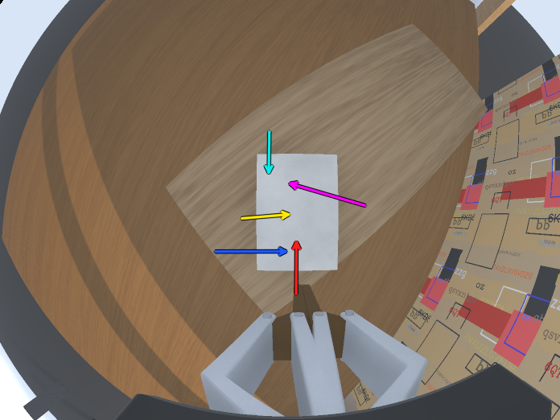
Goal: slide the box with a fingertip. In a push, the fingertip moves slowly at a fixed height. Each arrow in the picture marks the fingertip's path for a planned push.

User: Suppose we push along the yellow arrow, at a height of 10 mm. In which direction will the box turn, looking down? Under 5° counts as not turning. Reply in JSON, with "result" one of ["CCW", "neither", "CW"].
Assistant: {"result": "neither"}
